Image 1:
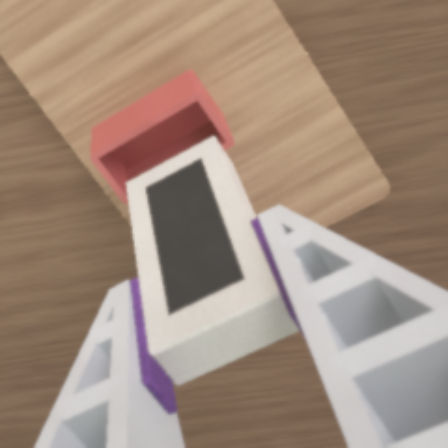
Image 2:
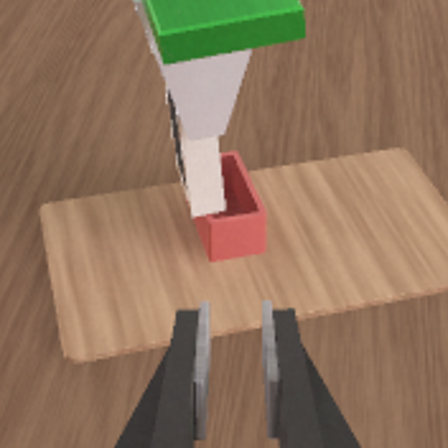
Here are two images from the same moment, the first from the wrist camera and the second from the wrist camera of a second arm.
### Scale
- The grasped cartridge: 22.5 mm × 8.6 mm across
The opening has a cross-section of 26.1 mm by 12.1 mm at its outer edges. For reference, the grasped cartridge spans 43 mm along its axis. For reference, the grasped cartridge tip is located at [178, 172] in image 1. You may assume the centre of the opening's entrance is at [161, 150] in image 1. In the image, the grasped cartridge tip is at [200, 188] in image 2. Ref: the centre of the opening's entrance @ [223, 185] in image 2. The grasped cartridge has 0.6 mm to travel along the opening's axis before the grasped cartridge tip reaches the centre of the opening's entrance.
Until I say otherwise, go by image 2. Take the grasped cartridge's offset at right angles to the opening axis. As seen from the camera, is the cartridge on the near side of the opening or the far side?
near

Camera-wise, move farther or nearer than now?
Farther

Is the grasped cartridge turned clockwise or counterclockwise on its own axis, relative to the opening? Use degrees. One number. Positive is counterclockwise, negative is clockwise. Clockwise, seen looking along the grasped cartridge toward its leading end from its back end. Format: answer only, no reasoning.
-2.0

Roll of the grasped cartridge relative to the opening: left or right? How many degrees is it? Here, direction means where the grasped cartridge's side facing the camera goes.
Left, 2.0°

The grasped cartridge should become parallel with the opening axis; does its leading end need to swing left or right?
Left
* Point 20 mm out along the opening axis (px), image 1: [170, 205]
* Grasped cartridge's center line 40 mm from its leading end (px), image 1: [222, 327]
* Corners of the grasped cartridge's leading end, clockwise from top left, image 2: [178, 167], [206, 161], [223, 210], [194, 217]
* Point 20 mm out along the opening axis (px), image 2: [223, 121]
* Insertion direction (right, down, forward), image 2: [-0.01, 0.77, 0.63]
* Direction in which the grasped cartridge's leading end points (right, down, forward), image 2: [0.07, 0.75, 0.66]
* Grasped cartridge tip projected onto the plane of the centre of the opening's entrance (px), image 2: [200, 190]
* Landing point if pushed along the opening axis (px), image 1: [178, 170]

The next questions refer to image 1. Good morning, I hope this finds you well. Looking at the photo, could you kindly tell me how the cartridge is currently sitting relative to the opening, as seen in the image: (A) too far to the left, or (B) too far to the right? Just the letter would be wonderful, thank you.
B

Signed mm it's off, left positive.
-2.9 mm
